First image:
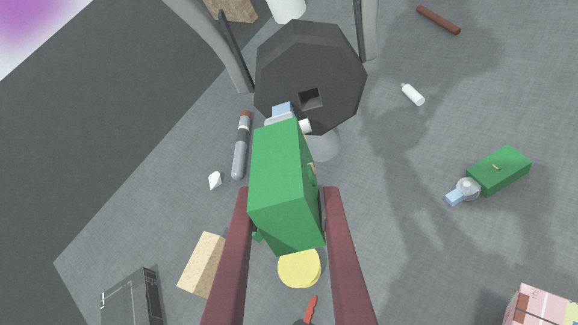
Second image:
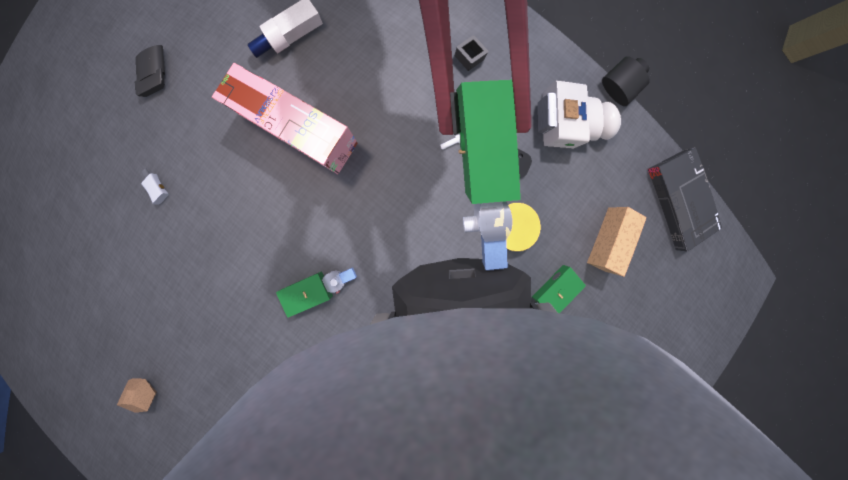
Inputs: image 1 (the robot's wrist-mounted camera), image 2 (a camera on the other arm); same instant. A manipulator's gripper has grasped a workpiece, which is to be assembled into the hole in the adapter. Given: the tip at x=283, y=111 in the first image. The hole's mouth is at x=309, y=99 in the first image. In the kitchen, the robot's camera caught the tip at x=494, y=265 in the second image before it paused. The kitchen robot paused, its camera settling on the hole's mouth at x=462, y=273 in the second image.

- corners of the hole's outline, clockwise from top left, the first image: x=297, y=93, x=317, y=88, x=321, y=105, x=302, y=110
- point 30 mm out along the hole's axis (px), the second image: x=457, y=196
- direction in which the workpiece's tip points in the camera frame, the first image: [-0.03, -0.64, 0.76]
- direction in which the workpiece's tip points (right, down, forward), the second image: [0.10, 0.95, 0.28]
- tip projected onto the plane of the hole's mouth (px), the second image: x=494, y=270
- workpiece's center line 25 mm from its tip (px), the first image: x=285, y=143
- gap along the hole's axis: 2.0 mm

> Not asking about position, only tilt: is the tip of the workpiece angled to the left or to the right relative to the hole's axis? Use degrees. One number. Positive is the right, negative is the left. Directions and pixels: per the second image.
0

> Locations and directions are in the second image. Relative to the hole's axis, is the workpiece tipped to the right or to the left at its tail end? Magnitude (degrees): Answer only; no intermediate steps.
0°

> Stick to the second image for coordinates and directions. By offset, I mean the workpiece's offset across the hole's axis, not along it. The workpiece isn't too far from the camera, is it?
Yes, it is.
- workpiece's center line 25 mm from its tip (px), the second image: x=491, y=202

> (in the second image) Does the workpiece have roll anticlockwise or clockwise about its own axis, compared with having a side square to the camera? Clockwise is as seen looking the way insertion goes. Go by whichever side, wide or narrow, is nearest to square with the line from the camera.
anticlockwise
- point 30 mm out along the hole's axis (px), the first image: x=316, y=139
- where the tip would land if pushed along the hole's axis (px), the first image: x=283, y=108

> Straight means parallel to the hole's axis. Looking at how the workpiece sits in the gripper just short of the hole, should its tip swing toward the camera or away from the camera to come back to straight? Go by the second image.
Its tip should swing 2° toward the camera.

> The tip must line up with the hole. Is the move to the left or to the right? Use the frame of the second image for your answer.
left

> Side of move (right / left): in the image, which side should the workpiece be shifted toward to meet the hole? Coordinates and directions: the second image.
Left
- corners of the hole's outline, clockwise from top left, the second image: x=450, y=270, x=473, y=268, x=474, y=276, x=450, y=278

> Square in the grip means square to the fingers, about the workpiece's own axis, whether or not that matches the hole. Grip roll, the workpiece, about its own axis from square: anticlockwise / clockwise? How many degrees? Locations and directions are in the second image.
anticlockwise, 19°

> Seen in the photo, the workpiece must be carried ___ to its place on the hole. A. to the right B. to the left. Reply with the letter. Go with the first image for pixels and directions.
A

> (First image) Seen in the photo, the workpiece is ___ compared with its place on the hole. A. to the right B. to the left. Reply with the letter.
B
